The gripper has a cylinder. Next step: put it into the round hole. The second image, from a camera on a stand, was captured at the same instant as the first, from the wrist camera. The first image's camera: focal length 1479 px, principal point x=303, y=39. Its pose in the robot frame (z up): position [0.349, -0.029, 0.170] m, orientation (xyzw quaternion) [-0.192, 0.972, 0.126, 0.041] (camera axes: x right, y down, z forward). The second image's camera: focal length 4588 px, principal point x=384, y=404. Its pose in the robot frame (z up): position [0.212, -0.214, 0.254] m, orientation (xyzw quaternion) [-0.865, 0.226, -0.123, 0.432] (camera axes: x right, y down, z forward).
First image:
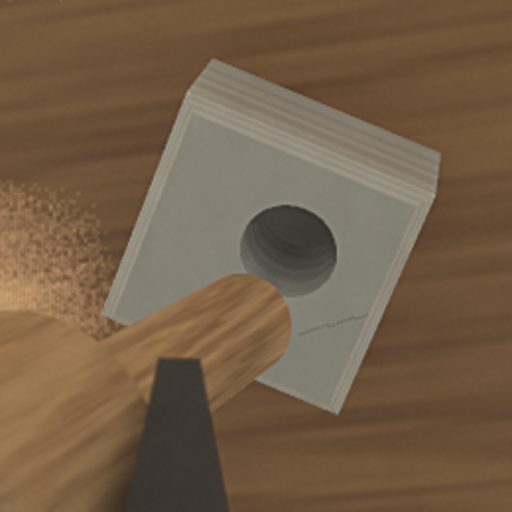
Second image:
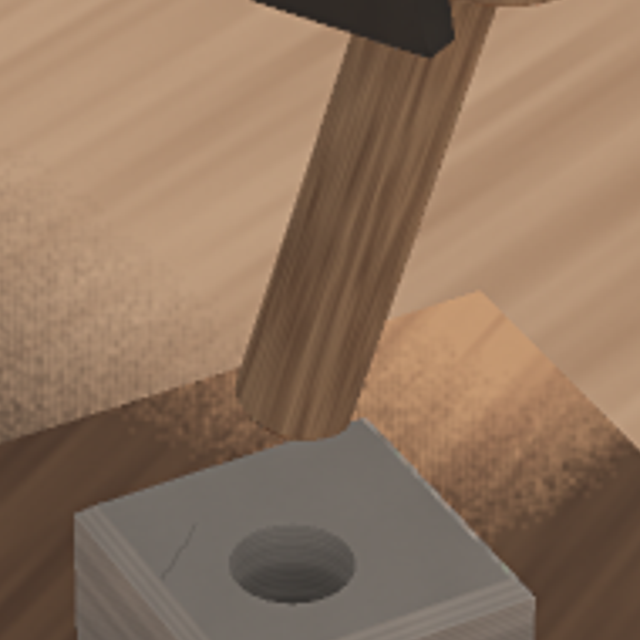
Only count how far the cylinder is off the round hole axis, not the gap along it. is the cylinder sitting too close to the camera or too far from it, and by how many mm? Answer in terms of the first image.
too far from the camera, 2.7 mm
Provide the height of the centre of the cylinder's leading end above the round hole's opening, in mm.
12.6
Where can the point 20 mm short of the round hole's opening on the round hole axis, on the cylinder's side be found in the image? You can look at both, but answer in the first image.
x=256, y=335
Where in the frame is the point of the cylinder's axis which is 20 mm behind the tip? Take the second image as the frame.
x=361, y=201
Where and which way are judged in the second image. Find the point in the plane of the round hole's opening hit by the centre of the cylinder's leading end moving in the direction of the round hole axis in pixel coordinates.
x=289, y=540
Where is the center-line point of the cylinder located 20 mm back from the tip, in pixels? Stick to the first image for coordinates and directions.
x=165, y=373
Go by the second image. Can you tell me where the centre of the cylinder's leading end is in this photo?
x=290, y=411
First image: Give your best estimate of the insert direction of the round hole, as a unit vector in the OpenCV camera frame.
[0.13, -0.23, 0.96]
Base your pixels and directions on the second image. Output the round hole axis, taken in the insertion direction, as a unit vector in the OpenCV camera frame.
[-0.02, 0.80, 0.60]
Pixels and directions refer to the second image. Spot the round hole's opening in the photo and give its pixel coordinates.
x=292, y=563
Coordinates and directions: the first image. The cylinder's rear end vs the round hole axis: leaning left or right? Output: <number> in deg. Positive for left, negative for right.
13
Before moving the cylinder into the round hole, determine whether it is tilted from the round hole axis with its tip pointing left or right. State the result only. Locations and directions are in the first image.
Right
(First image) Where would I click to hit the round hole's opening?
x=288, y=251
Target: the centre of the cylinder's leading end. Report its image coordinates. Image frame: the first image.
x=247, y=321
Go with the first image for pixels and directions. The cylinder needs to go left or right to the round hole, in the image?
Right
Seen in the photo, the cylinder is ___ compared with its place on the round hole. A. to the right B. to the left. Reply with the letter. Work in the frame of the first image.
B
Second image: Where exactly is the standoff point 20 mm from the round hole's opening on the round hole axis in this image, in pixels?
x=293, y=355
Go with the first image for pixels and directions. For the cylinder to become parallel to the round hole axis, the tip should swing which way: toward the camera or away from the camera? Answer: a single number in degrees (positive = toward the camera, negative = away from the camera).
8
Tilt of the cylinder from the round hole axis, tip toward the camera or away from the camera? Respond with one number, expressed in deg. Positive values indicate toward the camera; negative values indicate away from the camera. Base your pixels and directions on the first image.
-8
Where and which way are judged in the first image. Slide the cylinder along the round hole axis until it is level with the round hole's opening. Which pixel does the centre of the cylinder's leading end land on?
x=267, y=269
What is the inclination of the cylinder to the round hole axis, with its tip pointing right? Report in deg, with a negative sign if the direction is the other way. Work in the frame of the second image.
-15
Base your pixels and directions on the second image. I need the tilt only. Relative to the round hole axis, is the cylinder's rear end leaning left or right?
Right
